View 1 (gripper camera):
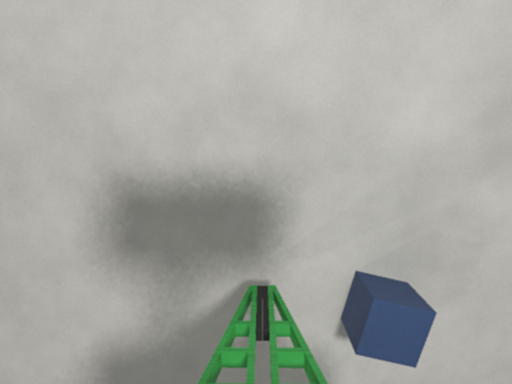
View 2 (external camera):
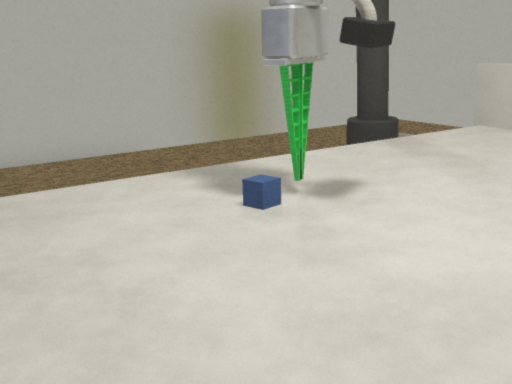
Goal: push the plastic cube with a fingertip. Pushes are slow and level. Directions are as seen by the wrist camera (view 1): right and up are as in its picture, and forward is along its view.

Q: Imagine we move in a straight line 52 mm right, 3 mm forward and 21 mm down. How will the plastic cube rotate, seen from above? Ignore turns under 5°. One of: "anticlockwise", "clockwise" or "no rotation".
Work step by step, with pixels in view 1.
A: The push goes from (262, 289) to (372, 332).
In view 1, it goes mostly right.
The center of mass is at (383, 315).
The push's line passes below the center of mass.
Pushing right, below the center of mass, turns it counterclockwise.
Answer: anticlockwise
